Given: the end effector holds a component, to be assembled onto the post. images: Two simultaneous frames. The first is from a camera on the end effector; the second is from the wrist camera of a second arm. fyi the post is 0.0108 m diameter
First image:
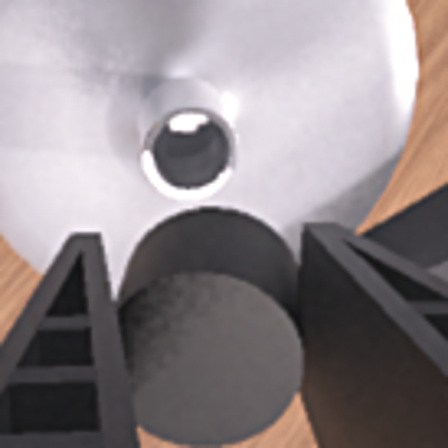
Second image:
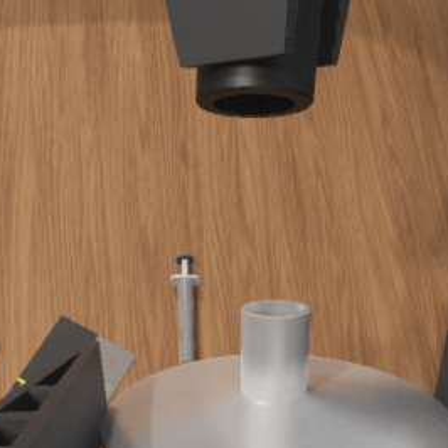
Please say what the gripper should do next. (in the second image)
Swing the component's rear end 3° left and 8° closer to the camera, pivoting on its leading end. Move the component 3.7 mm right and 1.4 mm closer to the camera. Then guide it straight on.
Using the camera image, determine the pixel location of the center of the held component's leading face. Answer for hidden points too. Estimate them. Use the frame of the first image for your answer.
[210, 288]
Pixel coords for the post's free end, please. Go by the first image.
[190, 154]
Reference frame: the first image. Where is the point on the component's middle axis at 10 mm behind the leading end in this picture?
[203, 338]
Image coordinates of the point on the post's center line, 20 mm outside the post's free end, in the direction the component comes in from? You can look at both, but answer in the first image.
[204, 217]
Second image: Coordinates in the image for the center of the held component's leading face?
[253, 105]
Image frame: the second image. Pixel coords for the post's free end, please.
[275, 307]
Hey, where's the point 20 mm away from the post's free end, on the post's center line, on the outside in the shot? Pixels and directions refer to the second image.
[279, 165]
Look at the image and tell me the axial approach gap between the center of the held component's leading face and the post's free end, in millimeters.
27.7 mm
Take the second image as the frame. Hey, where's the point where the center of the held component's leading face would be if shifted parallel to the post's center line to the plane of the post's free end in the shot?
[251, 305]
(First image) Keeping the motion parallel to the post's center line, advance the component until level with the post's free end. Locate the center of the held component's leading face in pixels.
[190, 188]
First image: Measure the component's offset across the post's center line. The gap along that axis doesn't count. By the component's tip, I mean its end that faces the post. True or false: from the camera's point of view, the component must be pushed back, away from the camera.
False
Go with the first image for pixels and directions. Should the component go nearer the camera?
Yes
